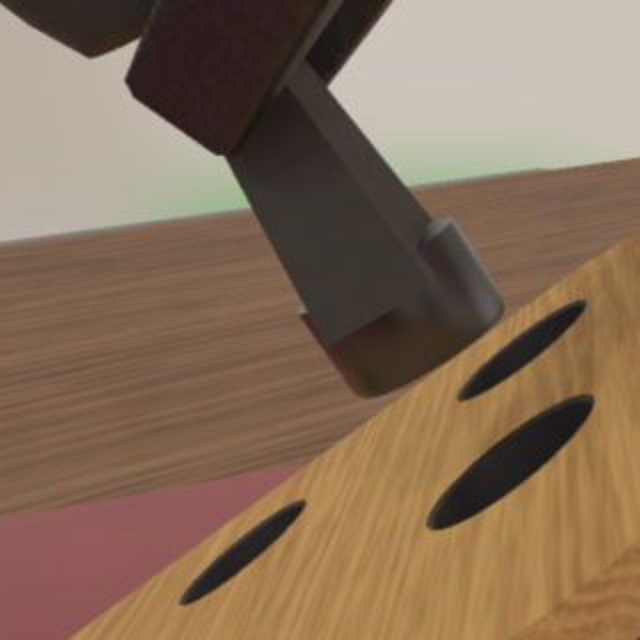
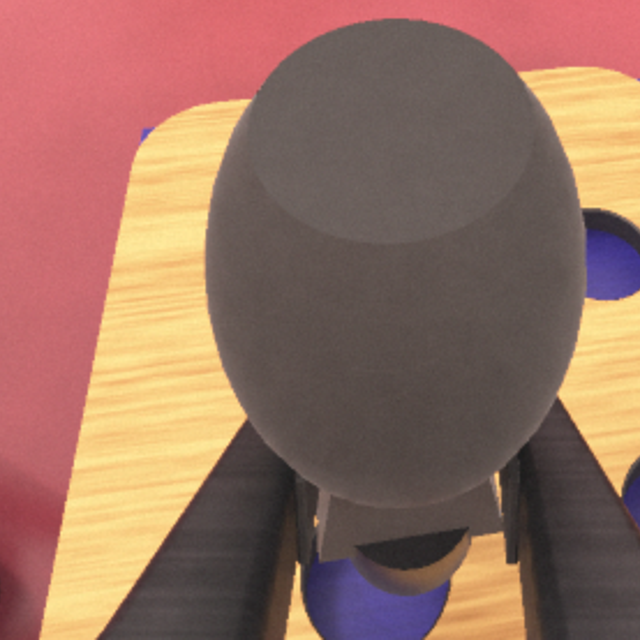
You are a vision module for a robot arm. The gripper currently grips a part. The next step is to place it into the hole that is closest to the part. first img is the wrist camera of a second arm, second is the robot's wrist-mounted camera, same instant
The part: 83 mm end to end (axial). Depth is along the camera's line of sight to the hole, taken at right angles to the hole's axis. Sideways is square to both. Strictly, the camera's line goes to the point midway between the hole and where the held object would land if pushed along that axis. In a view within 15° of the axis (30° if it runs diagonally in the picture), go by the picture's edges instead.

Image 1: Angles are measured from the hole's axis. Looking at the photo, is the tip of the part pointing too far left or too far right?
It's pointing too far left.
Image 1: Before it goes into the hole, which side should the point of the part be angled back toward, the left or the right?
It should be angled back toward the right.
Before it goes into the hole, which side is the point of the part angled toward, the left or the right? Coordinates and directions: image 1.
It's angled toward the left.
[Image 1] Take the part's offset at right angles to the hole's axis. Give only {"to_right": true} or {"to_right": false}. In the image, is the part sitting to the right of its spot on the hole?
{"to_right": true}
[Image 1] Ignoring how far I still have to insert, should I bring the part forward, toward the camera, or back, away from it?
I should bring it forward.
